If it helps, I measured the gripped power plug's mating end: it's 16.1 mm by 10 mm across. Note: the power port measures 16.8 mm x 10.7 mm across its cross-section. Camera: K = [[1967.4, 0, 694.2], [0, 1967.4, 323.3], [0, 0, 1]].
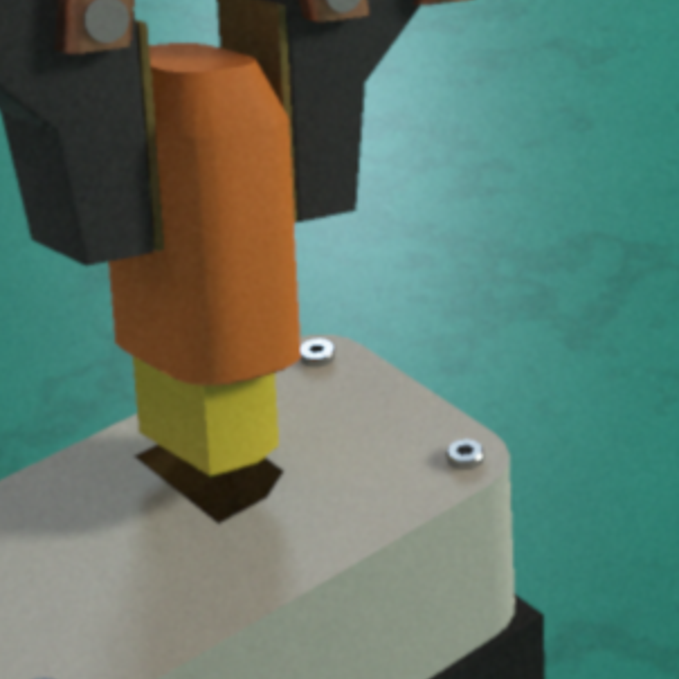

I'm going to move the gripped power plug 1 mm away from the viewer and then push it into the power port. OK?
Not yet. Swing the gripped power plug's back end 4 degrees to the left and 15 degrees toward the viewer, pivoting on its tip. Twist it 4 degrees anticlockwise, as seen from its back end. Then make that move, and push it straight in.

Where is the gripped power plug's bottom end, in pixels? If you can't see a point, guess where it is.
(214, 444)

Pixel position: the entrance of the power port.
(215, 468)

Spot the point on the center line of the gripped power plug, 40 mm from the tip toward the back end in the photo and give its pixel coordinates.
(189, 94)

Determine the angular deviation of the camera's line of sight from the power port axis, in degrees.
52 degrees

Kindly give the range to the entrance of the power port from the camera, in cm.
23.1 cm

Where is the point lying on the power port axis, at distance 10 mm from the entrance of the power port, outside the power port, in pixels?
(204, 398)

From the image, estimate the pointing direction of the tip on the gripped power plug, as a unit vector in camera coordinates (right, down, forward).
[-0.01, 0.95, 0.33]

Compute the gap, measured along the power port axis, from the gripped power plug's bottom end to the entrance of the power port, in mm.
4 mm

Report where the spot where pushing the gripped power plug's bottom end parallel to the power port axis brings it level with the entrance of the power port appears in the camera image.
(218, 472)

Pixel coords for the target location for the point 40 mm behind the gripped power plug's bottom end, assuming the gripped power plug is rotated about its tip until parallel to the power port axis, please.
(168, 131)
